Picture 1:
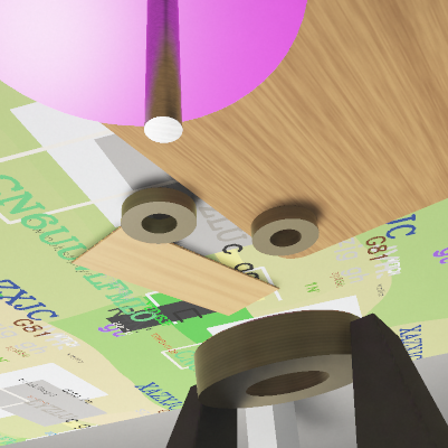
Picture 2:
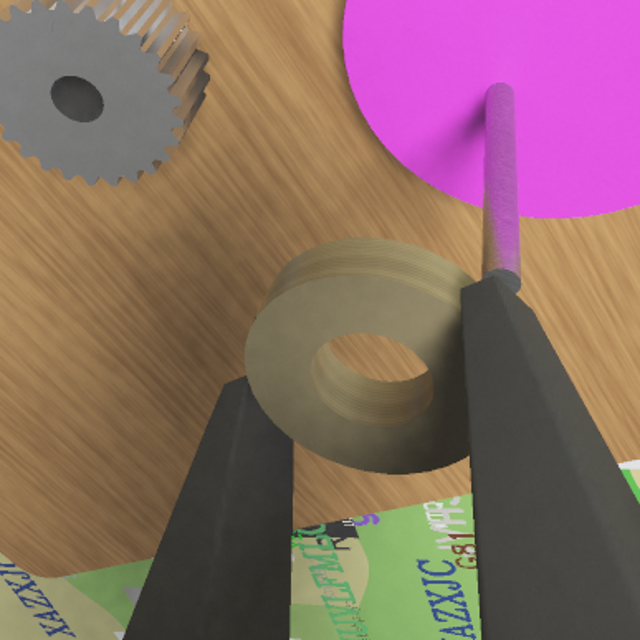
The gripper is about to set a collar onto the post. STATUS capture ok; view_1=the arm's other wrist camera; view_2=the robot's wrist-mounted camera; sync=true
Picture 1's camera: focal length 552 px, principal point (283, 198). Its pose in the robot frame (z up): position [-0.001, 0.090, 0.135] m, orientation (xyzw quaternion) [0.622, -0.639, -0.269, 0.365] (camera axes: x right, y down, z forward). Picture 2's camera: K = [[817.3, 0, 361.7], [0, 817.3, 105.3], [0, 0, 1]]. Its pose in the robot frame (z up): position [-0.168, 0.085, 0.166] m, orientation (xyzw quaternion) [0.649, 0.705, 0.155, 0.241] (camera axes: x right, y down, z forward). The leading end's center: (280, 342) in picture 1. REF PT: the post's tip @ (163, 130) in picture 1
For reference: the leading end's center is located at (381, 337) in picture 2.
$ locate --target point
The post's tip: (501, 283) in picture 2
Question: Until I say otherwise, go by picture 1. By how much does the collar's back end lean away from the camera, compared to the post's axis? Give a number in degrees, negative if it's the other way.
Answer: 5

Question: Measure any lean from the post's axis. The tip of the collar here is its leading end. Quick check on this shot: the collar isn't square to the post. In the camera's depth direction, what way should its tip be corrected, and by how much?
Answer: Away from the camera, 5°

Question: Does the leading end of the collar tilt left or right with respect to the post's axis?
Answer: Left

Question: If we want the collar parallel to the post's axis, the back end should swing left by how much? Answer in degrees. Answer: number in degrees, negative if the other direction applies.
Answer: 3

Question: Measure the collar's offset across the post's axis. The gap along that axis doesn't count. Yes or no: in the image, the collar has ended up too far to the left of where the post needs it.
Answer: No

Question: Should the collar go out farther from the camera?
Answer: No
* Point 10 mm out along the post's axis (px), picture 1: (163, 174)
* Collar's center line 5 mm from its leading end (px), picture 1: (285, 371)
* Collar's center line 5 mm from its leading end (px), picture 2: (374, 368)
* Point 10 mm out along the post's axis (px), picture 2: (501, 330)
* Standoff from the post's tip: 32.4 mm
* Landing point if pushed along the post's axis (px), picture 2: (406, 174)
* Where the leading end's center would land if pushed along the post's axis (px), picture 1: (260, 192)
